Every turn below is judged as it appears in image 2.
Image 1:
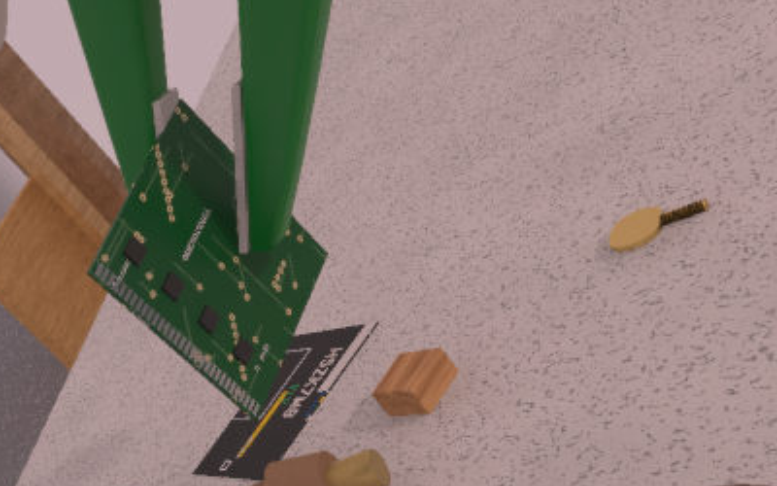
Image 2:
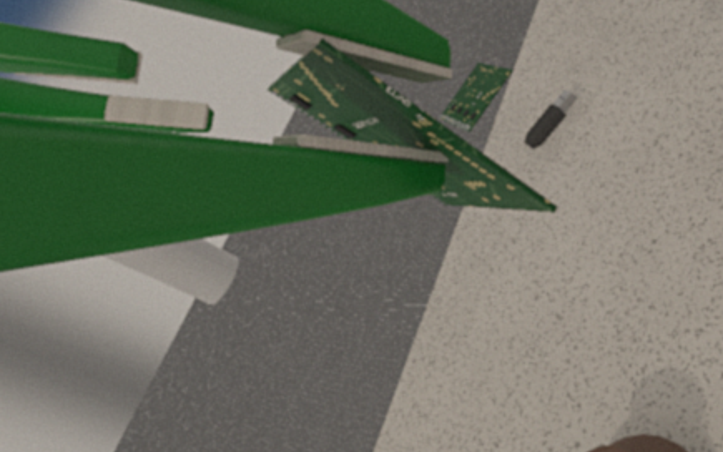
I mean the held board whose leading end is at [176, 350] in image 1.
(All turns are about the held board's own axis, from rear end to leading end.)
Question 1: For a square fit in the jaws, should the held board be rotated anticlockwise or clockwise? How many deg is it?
28 degrees anticlockwise
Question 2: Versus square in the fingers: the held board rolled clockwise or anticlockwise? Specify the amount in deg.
28 degrees clockwise
